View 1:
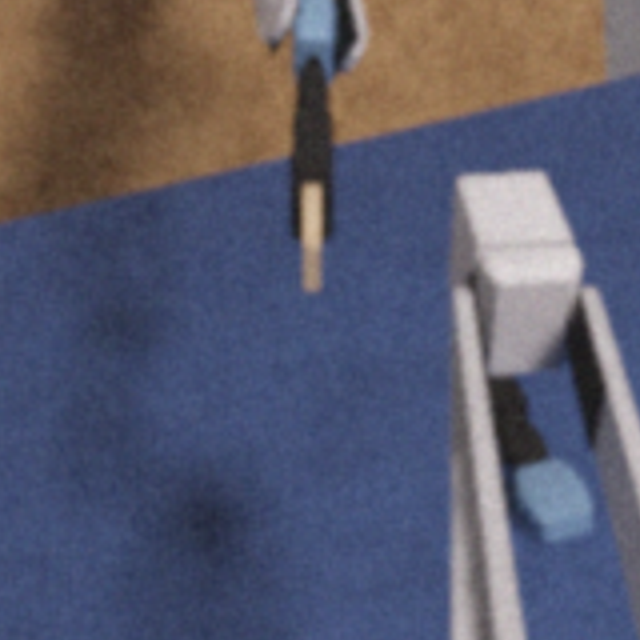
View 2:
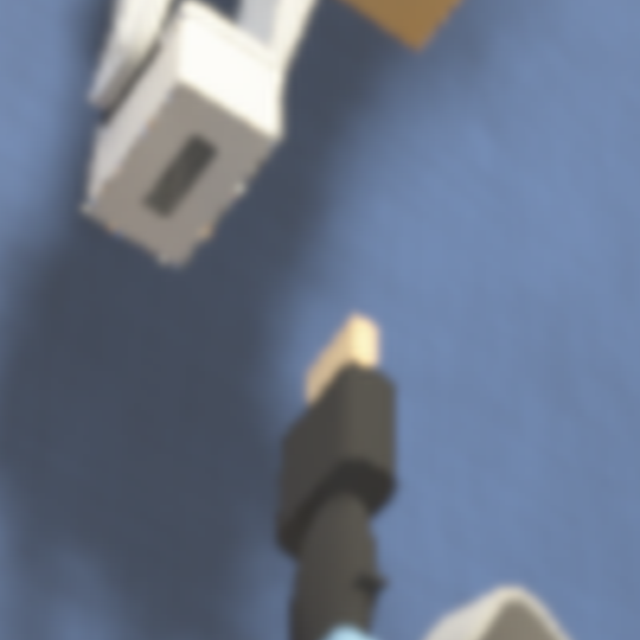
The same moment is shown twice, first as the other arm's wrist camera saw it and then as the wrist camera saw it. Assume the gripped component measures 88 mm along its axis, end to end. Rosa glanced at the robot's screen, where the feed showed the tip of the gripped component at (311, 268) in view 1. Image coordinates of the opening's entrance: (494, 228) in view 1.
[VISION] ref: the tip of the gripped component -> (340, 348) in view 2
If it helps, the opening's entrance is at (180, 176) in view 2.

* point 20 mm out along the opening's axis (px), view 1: (471, 160)
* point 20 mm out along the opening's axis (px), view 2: (174, 262)
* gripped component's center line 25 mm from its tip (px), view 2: (337, 455)
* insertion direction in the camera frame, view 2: [0.08, -0.65, 0.75]
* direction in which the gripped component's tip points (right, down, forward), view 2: [0.14, -0.60, 0.79]
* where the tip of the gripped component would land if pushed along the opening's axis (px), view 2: (339, 338)
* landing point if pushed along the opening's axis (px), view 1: (312, 277)

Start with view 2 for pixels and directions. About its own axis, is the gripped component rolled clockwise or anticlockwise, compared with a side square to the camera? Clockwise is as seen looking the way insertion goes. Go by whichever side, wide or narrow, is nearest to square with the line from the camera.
clockwise

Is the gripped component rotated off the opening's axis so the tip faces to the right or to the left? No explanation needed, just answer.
right

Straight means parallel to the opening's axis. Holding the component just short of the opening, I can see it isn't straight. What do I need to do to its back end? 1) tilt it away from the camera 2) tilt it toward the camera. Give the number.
1

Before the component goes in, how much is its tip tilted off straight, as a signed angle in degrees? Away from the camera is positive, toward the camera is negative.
+3.8°

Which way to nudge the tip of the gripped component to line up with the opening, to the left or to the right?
left

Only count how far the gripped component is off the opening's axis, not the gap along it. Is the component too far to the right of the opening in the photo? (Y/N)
Y

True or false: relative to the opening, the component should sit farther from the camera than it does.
False

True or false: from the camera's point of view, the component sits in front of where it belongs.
False

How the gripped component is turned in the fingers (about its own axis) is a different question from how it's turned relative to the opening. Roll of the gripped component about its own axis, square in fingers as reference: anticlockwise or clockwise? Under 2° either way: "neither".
clockwise

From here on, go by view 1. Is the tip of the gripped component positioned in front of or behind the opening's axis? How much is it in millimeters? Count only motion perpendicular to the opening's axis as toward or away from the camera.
1 mm behind

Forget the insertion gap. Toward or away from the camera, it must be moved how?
Toward the camera
